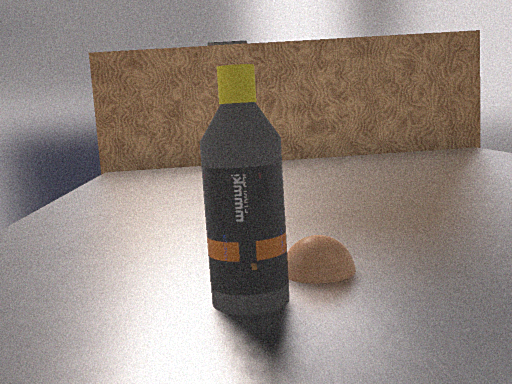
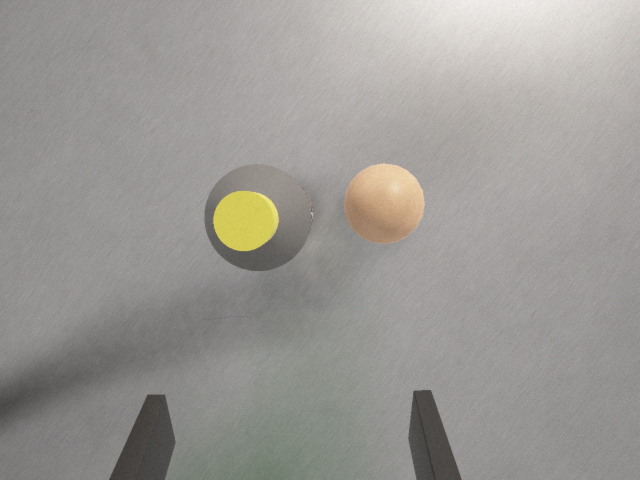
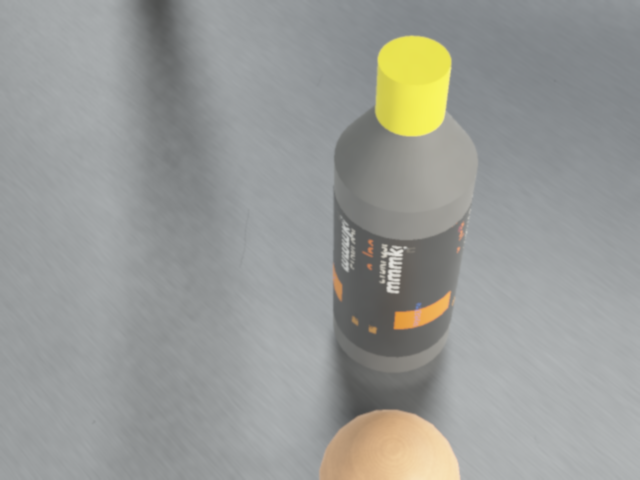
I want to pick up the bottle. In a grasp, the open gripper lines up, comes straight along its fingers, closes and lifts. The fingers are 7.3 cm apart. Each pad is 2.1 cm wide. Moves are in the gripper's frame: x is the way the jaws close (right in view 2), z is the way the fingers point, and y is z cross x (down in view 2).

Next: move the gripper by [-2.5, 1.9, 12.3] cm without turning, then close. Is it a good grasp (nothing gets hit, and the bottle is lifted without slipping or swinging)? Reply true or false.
false
